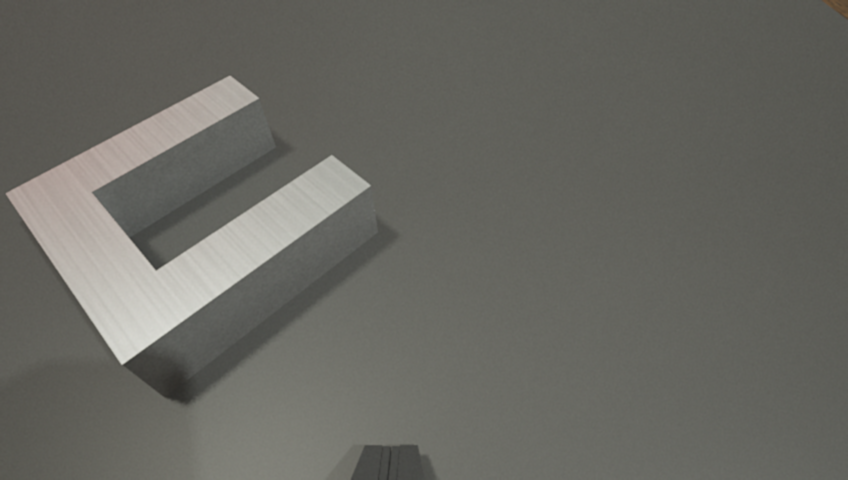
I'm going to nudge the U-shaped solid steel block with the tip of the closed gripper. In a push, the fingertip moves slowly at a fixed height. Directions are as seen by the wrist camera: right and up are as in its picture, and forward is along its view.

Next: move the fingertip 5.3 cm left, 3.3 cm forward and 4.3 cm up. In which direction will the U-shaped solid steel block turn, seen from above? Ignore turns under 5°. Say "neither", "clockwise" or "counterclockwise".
neither

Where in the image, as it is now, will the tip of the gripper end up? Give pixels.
[219, 259]
